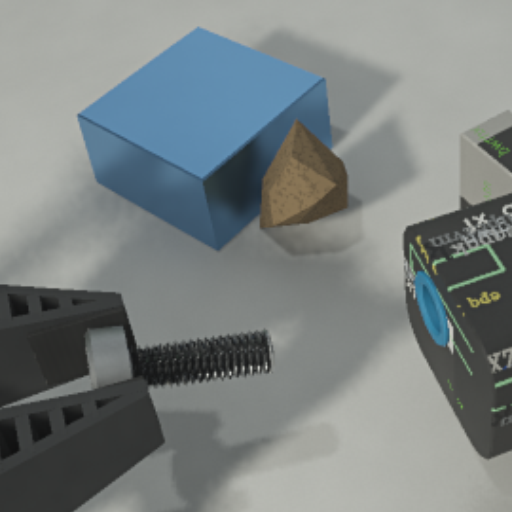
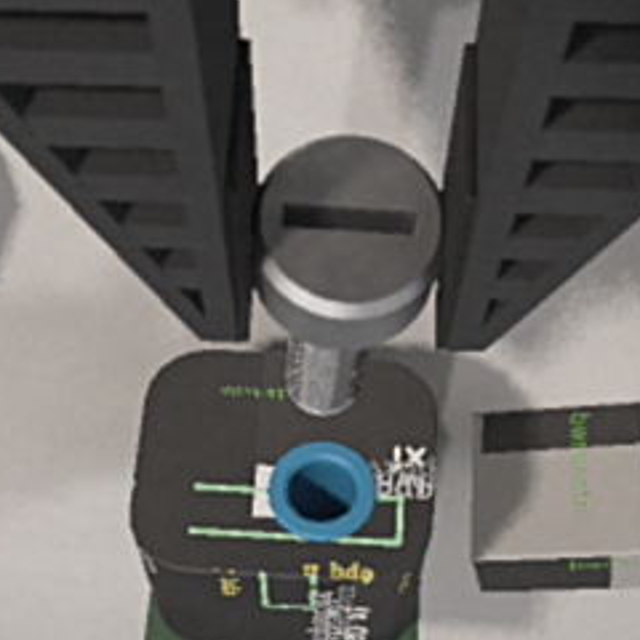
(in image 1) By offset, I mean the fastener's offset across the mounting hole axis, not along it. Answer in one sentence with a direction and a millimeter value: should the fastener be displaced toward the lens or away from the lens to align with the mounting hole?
It should be displaced 3 mm away from the lens.
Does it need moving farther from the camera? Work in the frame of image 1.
Yes.
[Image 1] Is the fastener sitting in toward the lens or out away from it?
in
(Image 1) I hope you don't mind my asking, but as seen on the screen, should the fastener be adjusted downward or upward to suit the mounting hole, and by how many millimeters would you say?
Downward, 2 mm
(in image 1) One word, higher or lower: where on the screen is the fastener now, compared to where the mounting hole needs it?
higher
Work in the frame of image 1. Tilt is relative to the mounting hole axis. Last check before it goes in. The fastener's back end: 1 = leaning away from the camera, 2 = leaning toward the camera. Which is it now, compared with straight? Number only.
2
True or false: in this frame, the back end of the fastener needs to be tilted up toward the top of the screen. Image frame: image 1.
False
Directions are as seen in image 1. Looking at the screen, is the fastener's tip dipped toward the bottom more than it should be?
Yes
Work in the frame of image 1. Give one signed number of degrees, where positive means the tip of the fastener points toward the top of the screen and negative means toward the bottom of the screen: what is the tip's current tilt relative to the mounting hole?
-9
